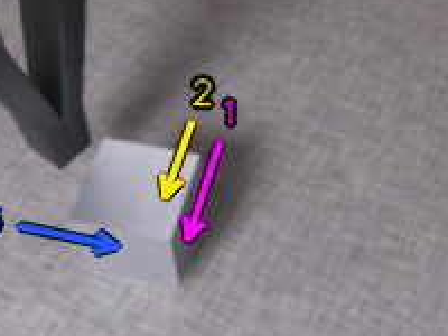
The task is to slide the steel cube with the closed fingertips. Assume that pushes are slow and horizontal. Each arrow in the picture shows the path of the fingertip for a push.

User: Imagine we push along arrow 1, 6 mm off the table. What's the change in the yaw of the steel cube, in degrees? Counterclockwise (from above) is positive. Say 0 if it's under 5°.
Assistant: -48

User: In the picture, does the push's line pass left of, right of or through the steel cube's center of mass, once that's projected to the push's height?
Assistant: Right of it

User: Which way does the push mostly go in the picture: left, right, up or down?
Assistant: down

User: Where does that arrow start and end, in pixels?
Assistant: From (219, 143) to (188, 238)
